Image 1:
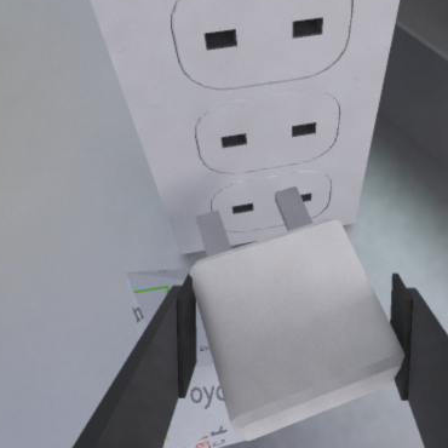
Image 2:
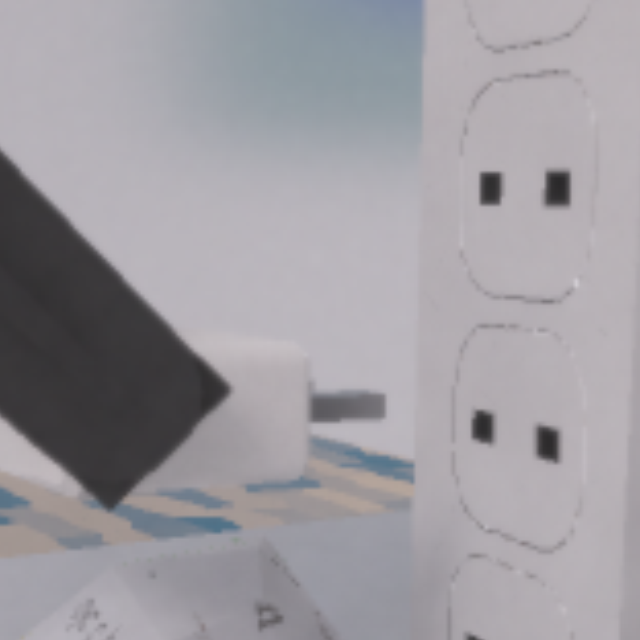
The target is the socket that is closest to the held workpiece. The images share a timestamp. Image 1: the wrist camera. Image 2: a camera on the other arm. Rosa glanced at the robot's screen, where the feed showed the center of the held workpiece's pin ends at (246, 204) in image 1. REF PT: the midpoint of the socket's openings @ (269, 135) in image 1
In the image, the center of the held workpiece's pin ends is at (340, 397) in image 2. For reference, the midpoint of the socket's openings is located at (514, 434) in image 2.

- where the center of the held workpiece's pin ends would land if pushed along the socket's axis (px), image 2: (484, 394)
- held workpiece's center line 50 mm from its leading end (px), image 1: (315, 386)

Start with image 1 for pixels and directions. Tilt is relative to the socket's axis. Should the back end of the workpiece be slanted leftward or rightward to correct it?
It should be slanted leftward.

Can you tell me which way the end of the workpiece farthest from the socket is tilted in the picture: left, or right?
Right
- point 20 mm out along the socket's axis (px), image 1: (281, 188)

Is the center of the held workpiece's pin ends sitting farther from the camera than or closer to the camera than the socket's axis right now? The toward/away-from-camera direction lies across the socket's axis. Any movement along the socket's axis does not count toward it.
closer

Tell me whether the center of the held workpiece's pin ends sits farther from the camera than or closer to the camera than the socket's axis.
closer
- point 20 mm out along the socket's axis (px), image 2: (405, 438)
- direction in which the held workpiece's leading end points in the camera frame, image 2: [0.77, -0.08, 0.63]

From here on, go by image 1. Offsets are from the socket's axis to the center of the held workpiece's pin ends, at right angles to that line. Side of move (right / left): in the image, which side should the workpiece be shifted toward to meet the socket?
Right

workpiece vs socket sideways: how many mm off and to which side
10.4 mm, left
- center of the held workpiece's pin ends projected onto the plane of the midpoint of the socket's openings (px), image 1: (232, 129)
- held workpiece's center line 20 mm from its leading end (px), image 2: (229, 401)

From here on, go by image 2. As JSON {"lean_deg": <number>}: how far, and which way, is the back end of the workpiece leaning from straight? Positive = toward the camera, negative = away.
{"lean_deg": 9}
